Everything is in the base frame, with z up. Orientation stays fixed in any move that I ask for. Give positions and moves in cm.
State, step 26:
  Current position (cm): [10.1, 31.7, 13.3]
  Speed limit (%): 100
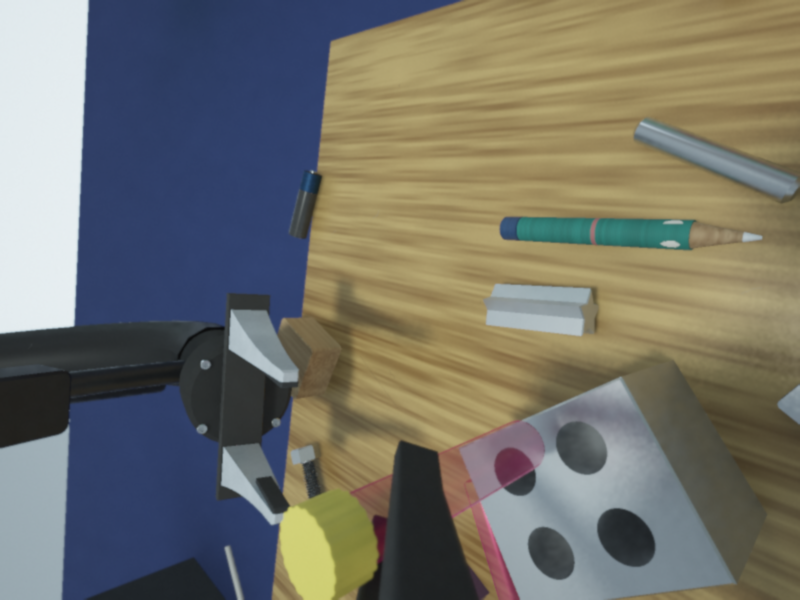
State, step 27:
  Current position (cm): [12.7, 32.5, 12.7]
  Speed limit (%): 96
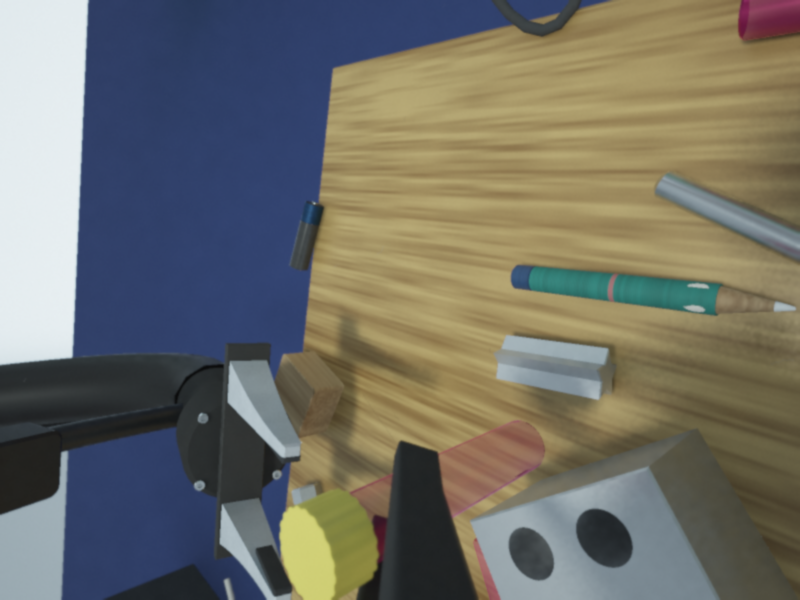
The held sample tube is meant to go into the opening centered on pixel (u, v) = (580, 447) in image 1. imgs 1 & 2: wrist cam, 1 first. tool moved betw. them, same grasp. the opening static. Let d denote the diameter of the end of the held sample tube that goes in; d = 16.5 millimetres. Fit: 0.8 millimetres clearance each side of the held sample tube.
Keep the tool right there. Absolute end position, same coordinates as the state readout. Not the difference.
[12.7, 32.5, 12.7]
